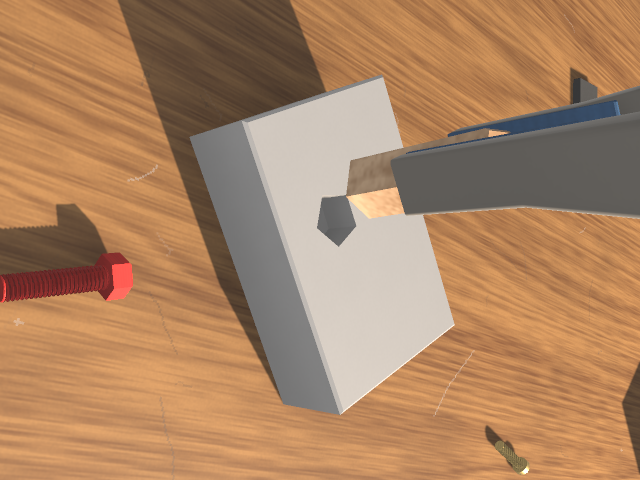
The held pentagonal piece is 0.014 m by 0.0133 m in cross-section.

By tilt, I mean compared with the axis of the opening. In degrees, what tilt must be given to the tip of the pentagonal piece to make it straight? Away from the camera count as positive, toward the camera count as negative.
+2°
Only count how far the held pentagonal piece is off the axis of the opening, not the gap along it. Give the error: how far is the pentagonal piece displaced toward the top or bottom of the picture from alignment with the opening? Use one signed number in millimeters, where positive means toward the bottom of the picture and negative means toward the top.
-6.7 mm
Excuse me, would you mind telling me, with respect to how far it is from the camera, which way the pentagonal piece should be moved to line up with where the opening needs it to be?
Farther from the camera
